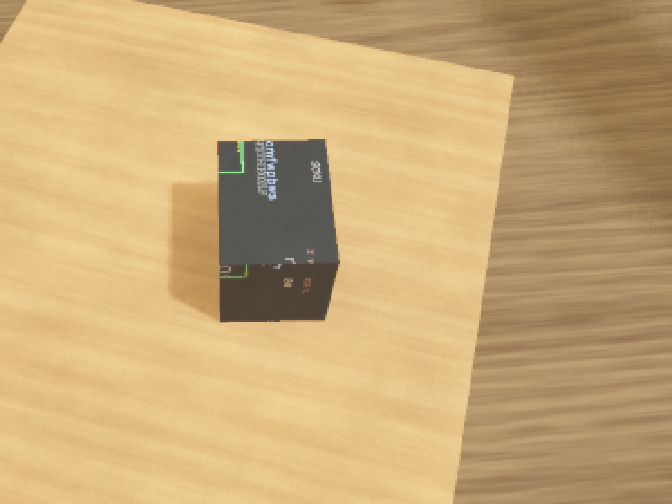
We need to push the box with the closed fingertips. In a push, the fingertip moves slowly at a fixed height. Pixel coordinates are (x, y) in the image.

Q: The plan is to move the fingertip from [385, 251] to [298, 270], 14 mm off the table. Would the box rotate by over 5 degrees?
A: Yes.

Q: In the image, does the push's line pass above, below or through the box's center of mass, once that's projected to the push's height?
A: Below it
